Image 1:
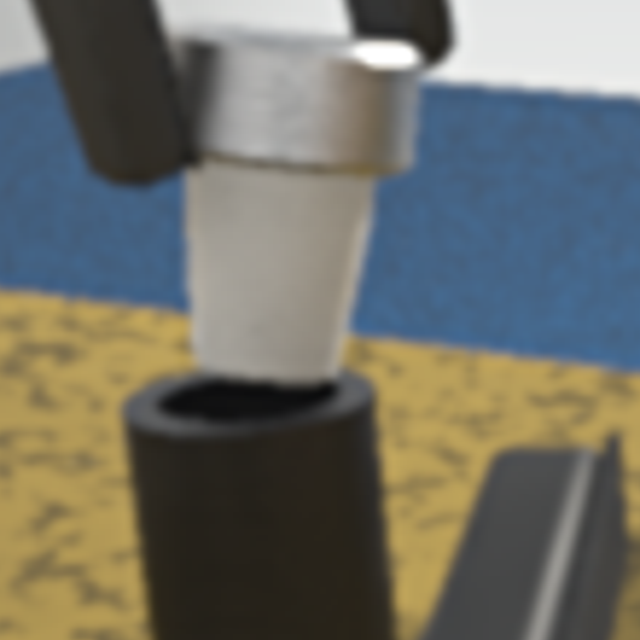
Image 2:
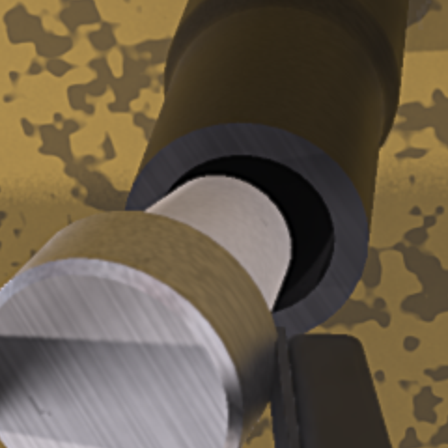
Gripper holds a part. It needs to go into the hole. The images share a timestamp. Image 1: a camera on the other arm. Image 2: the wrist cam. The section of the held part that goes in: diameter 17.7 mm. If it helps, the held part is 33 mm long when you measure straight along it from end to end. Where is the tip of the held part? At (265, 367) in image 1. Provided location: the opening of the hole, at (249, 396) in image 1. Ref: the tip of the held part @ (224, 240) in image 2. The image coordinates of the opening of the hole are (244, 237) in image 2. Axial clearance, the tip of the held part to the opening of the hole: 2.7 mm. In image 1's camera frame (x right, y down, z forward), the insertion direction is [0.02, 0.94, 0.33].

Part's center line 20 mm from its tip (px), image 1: (282, 166)
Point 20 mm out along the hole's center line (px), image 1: (226, 198)
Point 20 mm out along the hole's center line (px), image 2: (220, 336)
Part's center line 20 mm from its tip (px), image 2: (153, 330)
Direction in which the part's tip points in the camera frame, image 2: [0.37, -0.47, 0.80]
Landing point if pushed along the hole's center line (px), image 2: (227, 228)
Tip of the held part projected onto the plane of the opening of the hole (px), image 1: (268, 393)
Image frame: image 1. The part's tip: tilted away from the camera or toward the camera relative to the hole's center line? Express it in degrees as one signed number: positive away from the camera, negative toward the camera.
-6
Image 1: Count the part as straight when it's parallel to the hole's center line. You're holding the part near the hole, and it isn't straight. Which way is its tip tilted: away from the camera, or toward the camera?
toward
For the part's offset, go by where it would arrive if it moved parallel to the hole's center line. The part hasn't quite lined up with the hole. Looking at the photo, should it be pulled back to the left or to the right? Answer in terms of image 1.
It should be pulled back to the left.
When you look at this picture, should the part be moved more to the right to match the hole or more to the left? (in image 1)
left
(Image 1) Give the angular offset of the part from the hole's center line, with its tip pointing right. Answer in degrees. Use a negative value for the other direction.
-10
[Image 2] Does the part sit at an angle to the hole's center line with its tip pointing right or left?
Right
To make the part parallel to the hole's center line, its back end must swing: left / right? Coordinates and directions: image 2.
Right
